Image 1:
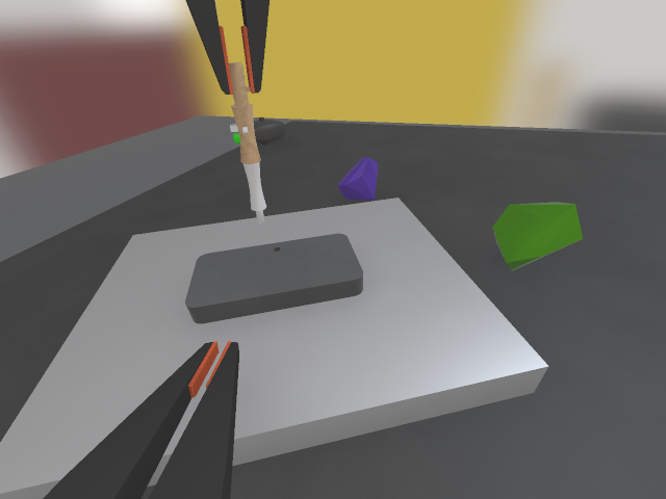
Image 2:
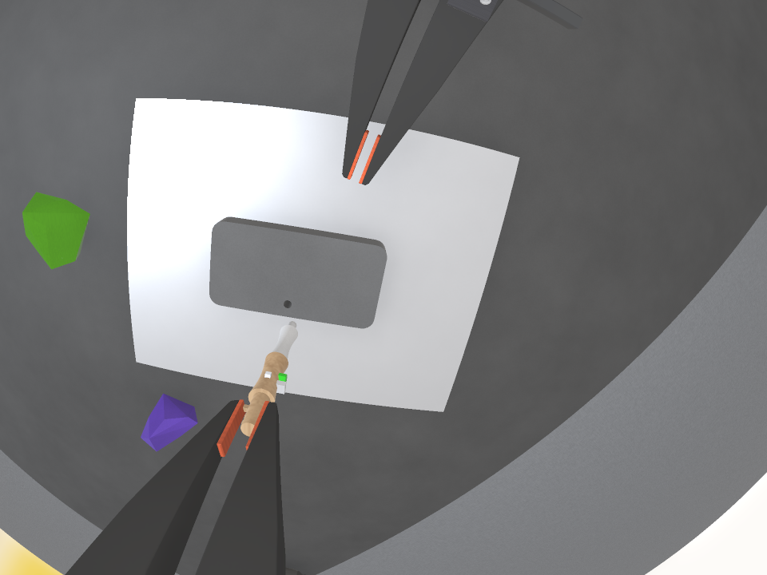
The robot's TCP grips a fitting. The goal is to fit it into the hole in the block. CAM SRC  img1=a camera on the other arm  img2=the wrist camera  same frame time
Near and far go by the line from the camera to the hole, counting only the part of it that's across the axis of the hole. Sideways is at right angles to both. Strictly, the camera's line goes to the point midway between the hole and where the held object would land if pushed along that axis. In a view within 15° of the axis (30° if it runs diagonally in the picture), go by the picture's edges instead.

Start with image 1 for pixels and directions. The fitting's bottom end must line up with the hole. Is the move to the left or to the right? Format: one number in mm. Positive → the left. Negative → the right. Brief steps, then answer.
Leading end at (261, 222), hole at (276, 249)
Gap along the axis ≈ 18.7 mm
Pushed straight in, it lands at (267, 249)
Its miss has a component of 9.7 px to the left
Scale that way ≈ 1.71 px/mm
Offset = 9.7 / 1.71 = 5.7 mm
Answer: -5.7

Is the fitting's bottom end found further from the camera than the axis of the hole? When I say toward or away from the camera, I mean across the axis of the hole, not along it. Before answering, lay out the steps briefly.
Image 1: leading end at (261, 222), hole at (276, 249)
Image 2: leading end at (292, 324), hole at (287, 304)
Let g be the gap along the axis, d the offset away from image 1's camera, and s the offset to the right in image 1
s ≈ -5.7 mm
In image 1 it looks 16.4 mm out along the axis: 0.83 g + 0.55 d + 0.01 s = 16.4
In image 2 it looks 8.0 mm out along the axis: 0.44 g + 0.85 d + 0.28 s = 8.0
Solving: g = 18.8 mm, d = 1.6 mm
Answer: yes

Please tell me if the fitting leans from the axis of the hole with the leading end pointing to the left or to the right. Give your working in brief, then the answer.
Leading end at (261, 222)
50 mm back along its center line: (246, 129)
If it were straight, that would be at (241, 130)
The difference has a component of 4.6 px to the right
At about 2.18 px/mm, that's 4.6 / 2.18 = 2.1 mm
Its rear end leans asin(2.1 / 50) = 2° that way, so its leading end points to the left
Answer: left

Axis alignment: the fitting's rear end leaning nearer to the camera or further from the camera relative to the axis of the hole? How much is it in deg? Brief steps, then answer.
If it were straight, the fitting would be seen about 62° from end-on
It's seen about 61° from end-on
Its rear end leans 62 - 61 = 1° nearer to the camera, so its leading end points further from the camera
Answer: nearer, 1°

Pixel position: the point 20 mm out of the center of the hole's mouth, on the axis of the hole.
(271, 219)

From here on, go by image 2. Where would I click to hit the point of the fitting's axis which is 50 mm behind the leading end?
(268, 382)

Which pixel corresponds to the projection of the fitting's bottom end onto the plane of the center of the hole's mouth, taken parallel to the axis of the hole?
(298, 308)

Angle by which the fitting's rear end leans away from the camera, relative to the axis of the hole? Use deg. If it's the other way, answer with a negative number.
0

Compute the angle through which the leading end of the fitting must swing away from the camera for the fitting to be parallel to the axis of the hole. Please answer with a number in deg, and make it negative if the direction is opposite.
0
